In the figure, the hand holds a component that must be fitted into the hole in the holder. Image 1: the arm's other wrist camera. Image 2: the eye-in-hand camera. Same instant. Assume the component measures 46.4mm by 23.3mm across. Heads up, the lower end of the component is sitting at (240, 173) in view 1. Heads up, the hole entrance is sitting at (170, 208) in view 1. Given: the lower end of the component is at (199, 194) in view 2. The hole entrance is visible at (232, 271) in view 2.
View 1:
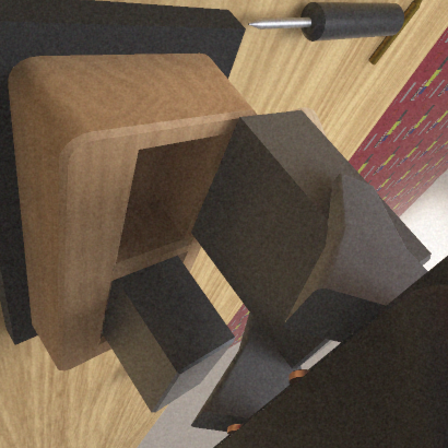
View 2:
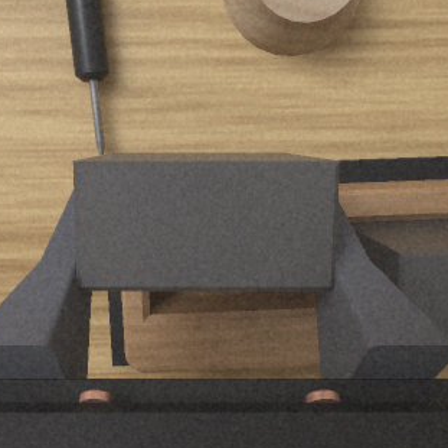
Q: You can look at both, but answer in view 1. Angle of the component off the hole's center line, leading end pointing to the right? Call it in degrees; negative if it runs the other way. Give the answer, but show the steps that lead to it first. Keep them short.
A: Leading end at (240, 173)
30 mm back along its center line: (300, 246)
If it were straight, that would be at (299, 247)
The difference has a component of 1.0 px to the right
At about 3.44 px/mm, that's 1.0 / 3.44 = 0.3 mm
Its back end leans asin(0.3 / 30) = 1° that way, so its leading end points to the left
Answer: -1
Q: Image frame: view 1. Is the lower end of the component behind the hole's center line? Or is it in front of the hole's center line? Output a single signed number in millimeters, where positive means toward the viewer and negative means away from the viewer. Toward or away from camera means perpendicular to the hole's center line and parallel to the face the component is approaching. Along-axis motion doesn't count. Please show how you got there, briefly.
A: View 1: leading end at (240, 173), hole at (170, 208)
View 2: leading end at (199, 194), hole at (232, 271)
Let g be the gap along the axis, d the offset away from view 1's camera, and s the offset to the right in view 1
s ≈ 22.9 mm
In view 1 it looks 2.6 mm out along the axis: 0.88 g + 0.47 d - 0.05 s = 2.6
In view 2 it looks -0.4 mm across the axis (right is positive): 0.95 d - 0.3 s = -0.4
Solving: g = 0.6 mm, d = 6.8 mm
Answer: -6.8
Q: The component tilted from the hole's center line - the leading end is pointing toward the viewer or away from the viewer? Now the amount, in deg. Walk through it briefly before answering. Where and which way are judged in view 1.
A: If it were straight, the component would be seen about 63° from end-on
It's seen about 63° from end-on
Its back end leans 63 - 63 = 0°
Answer: 0°
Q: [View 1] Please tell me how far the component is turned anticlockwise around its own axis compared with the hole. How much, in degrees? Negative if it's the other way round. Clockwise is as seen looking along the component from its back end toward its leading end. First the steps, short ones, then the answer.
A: Across its leading end, its midline runs from (218, 219) to (269, 113)
Matched to the hole, that would run from (220, 218) to (267, 113)
So it's rolled about 2° clockwise
Answer: -2
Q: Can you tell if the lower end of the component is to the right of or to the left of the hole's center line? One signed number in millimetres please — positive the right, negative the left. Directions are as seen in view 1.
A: 22.9
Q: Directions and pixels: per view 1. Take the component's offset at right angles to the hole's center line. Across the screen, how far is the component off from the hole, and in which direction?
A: 22.9 mm to the right
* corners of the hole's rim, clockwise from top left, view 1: (143, 155), (230, 138), (187, 242), (119, 268)
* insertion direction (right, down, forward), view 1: [-0.60, -0.77, 0.22]
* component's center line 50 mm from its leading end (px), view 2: (205, 222)
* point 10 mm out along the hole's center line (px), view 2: (235, 280)
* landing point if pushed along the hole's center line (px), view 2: (199, 194)
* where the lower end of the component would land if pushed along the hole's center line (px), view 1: (239, 171)
